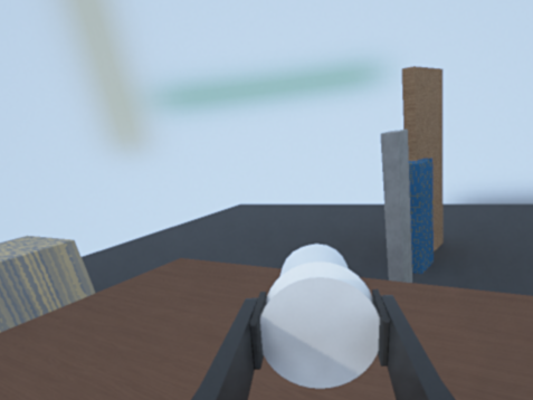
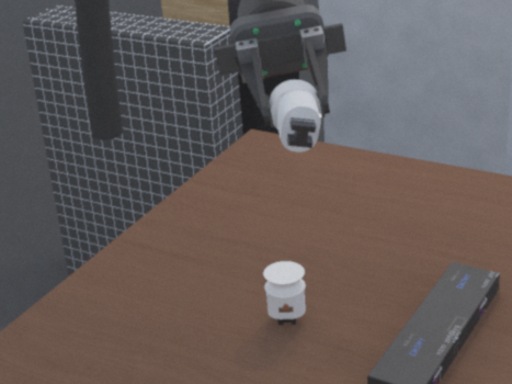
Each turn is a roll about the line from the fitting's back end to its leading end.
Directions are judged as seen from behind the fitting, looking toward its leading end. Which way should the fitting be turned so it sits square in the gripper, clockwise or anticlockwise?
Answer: clockwise
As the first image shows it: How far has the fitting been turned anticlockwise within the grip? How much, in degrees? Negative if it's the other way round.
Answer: 18
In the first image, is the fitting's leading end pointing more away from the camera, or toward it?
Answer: away
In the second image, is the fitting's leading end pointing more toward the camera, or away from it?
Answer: toward
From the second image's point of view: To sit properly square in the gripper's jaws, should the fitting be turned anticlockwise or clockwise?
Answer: anticlockwise
